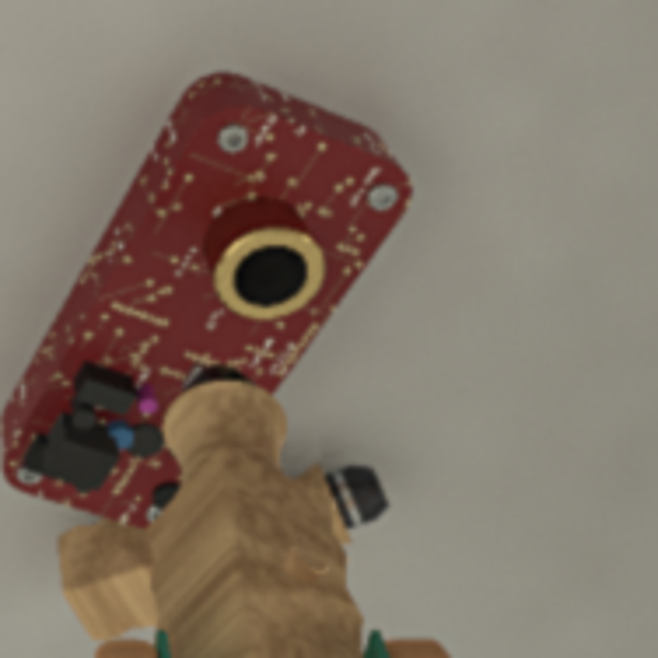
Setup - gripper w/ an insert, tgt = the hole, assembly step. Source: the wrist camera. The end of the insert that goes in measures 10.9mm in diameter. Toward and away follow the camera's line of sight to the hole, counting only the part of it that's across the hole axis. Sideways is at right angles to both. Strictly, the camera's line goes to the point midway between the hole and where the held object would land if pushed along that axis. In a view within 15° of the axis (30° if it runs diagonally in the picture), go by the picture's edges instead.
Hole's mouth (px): (270, 276)
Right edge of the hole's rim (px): (307, 263)
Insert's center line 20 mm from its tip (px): (233, 487)
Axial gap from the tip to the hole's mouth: 16 mm
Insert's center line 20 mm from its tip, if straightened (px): (250, 487)
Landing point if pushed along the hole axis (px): (197, 317)
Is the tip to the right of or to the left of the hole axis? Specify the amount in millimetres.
12 mm left
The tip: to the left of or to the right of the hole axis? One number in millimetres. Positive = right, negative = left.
-12
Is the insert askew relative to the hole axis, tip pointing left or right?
Right
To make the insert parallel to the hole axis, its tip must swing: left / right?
Left
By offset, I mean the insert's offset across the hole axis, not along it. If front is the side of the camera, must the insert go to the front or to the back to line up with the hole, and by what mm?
To the front, 3 mm.
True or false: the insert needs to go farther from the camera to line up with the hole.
False
